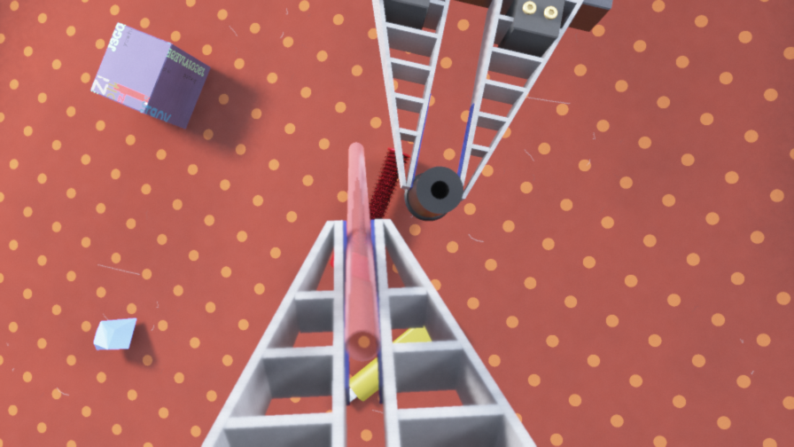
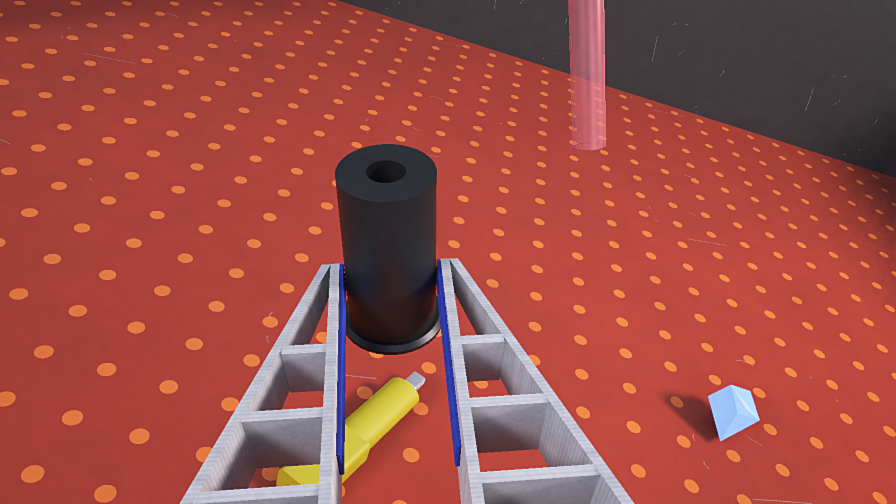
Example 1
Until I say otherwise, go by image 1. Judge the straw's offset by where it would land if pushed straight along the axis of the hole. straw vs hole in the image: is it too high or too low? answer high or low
high
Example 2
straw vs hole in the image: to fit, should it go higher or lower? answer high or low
low
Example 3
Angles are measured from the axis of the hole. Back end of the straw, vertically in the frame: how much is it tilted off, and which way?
20°, down
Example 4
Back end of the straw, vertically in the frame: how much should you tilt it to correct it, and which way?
20°, up
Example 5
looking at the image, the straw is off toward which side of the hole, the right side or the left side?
the left side
